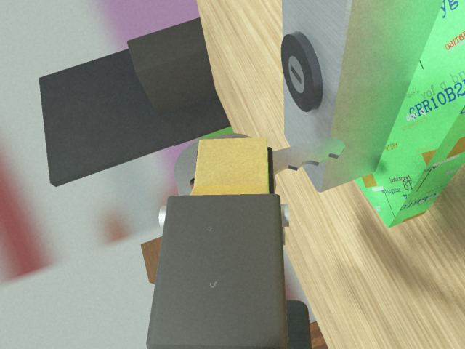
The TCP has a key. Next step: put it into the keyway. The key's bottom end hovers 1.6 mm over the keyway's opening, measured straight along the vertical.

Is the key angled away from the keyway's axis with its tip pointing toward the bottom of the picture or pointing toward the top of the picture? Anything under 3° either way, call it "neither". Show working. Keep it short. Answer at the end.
Tip at (342, 145)
50 mm back along its center line: (183, 189)
If it were straight, that would be at (187, 202)
The difference has a component of 14.5 px toward the top of the picture
At about 3.41 px/mm, that's 14.5 / 3.41 = 4.3 mm
Its back end leans asin(4.3 / 50) = 5° that way, so its tip points toward the bottom of the picture
Answer: Down
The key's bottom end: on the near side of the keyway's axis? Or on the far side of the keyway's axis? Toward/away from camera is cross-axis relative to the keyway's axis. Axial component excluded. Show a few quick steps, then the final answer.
Tip at (342, 145), keyway at (296, 74)
Gap along the axis ≈ 1.6 mm
Pushed straight in, it lands at (347, 143)
Its miss has a component of 28.1 px to the near side
Scale that way ≈ 1.17 px/mm
Offset = 28.1 / 1.17 = 24.0 mm
Answer: Near side
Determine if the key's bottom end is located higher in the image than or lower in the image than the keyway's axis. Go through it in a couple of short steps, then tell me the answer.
Tip at (342, 145), keyway at (296, 74)
Gap along the axis ≈ 1.6 mm
Pushed straight in, it lands at (347, 143)
Its miss has a component of 81.6 px toward the bottom of the picture
Scale that way ≈ 2.99 px/mm
Offset = 81.6 / 2.99 = 27.3 mm
Answer: Lower
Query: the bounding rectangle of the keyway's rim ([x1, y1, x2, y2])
[291, 65, 301, 84]
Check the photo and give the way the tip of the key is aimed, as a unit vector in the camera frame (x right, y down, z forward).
[0.96, -0.27, 0.11]
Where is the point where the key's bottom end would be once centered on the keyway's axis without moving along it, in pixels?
(292, 76)
